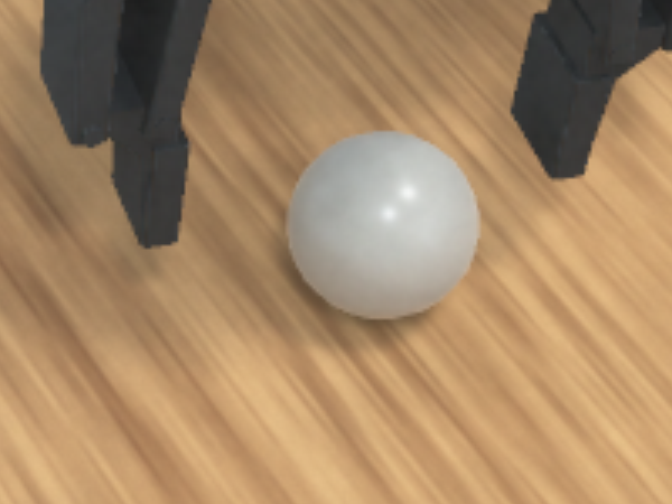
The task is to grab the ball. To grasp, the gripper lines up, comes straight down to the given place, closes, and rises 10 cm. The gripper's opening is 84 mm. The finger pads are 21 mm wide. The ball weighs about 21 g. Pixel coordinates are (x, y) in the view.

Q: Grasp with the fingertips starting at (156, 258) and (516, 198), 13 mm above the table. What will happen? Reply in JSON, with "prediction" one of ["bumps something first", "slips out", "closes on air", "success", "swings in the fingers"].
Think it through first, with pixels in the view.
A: Way in: clear.
The fingers overlap it by 28 mm from their tips.
Width at the pads: 40 mm
Once gripped, the pads press on it head-on.
Weight: about 21 g
Center of mass: (382, 225), 8 mm horizontally from the middle of where it's gripped
The pads can hold that.
Answer: {"prediction": "success"}
